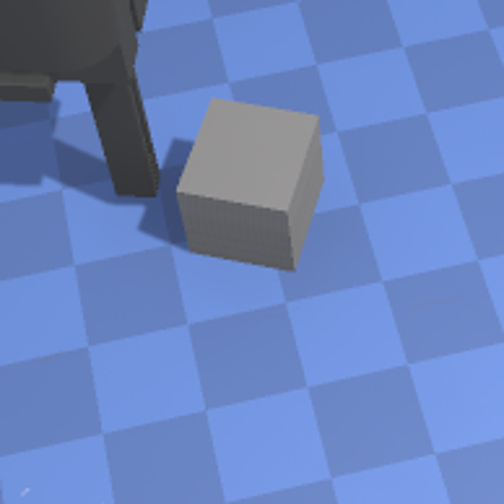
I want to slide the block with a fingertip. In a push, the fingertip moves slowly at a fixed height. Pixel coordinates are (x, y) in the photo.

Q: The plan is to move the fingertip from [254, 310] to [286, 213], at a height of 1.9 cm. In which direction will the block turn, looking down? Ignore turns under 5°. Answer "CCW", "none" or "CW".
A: CCW

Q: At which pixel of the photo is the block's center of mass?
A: [253, 185]
